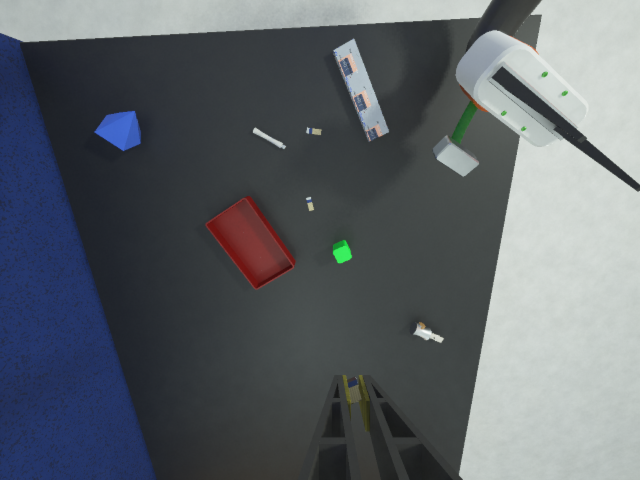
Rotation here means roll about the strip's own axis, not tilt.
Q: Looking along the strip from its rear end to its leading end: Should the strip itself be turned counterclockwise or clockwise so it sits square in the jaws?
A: Clockwise
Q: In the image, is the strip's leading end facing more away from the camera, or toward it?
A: Away
